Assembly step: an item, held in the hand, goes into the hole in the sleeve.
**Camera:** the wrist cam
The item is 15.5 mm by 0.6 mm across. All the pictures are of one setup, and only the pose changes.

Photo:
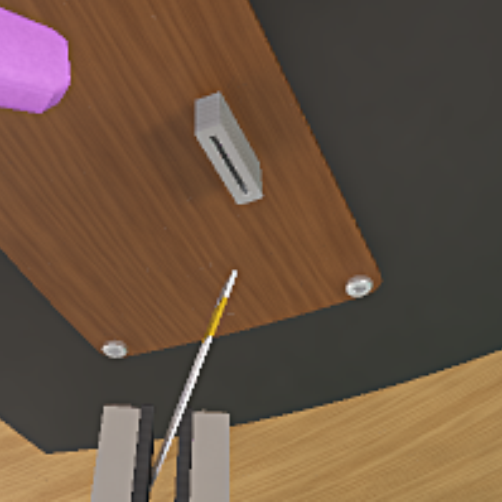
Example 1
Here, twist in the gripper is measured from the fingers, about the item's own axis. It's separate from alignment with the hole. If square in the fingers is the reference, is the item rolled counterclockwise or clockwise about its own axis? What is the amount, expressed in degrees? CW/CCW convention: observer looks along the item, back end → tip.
clockwise, 2.8°

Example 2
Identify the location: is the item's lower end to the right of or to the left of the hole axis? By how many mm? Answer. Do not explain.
left, 0.9 mm

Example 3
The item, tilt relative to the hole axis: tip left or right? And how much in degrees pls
right, 21.4°

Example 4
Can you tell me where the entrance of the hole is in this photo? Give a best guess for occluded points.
x=230, y=166

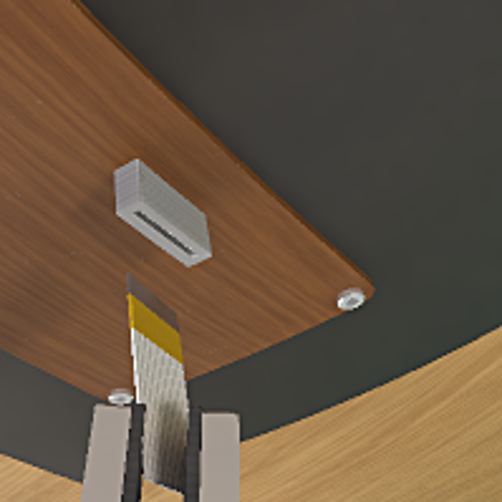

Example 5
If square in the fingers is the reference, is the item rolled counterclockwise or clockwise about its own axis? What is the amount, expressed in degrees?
counterclockwise, 29.0°

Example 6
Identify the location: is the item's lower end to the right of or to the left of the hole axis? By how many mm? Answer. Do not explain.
left, 3.2 mm

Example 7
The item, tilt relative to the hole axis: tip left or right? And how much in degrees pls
right, 0.3°

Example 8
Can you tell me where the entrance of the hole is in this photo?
x=166, y=236
